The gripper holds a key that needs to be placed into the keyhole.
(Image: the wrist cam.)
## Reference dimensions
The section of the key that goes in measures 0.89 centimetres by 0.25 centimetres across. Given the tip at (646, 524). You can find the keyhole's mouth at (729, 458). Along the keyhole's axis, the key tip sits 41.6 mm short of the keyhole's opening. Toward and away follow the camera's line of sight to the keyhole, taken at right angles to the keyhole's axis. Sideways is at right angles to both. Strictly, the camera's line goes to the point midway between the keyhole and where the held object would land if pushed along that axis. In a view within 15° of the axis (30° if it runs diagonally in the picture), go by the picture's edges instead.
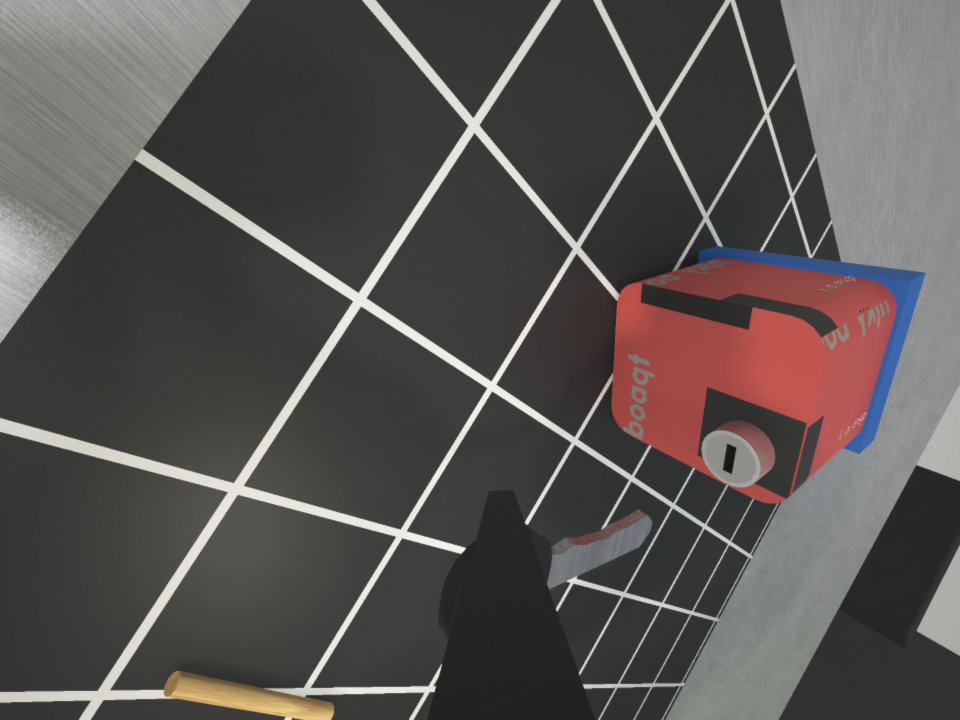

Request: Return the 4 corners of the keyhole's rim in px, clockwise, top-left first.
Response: (727, 443), (736, 447), (731, 474), (722, 469)
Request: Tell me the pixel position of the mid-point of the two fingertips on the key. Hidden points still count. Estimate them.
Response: (504, 558)
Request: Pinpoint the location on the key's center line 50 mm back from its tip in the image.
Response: (475, 597)
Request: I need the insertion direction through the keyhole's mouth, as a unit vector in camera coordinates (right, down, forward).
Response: [0.80, -0.27, 0.54]
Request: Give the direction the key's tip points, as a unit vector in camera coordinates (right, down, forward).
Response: [0.78, -0.03, 0.62]
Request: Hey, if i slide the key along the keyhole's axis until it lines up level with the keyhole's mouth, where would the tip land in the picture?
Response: (739, 455)
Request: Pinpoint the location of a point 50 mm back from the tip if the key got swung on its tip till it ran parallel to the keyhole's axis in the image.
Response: (470, 652)
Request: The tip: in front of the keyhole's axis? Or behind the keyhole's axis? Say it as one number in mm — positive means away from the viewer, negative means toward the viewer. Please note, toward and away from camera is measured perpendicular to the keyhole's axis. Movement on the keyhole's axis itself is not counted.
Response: -3.5
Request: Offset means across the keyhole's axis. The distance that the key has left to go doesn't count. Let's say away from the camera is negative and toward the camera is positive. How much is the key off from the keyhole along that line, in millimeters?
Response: +3.5 mm
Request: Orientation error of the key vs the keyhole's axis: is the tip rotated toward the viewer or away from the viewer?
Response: Away
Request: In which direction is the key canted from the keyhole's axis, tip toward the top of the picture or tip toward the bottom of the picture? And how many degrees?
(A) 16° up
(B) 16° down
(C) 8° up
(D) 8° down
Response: D
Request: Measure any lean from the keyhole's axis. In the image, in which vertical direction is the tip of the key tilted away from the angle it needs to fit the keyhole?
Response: Down
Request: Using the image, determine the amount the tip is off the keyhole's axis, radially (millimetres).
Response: 3.6 mm
